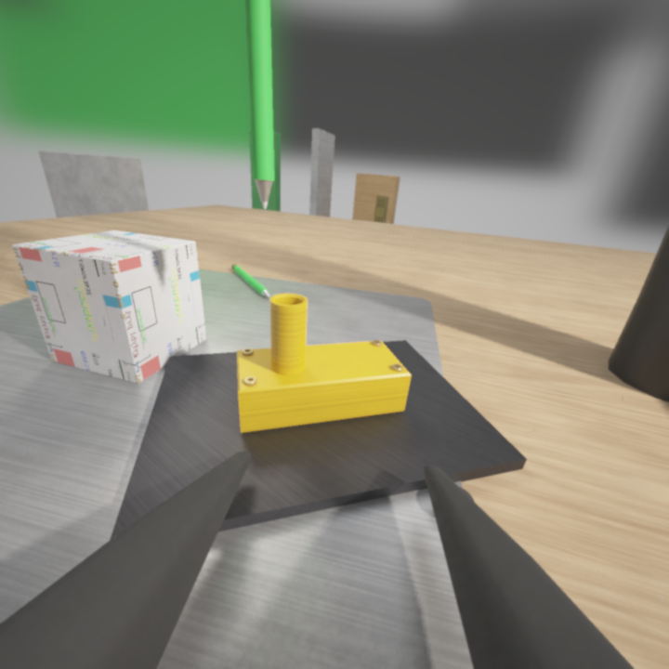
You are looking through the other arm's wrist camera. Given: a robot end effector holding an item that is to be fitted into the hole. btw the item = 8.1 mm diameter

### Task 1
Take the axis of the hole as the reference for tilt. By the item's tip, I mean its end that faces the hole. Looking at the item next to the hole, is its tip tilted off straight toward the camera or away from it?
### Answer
Its tip is tilted off toward the camera.
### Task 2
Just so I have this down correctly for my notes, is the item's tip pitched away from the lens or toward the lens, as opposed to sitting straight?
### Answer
Toward
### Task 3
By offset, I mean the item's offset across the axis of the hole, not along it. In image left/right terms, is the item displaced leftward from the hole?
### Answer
Yes
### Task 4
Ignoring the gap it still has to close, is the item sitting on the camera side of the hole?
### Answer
No
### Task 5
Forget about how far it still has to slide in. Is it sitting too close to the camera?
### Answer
No
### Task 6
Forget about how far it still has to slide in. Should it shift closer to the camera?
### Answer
Yes
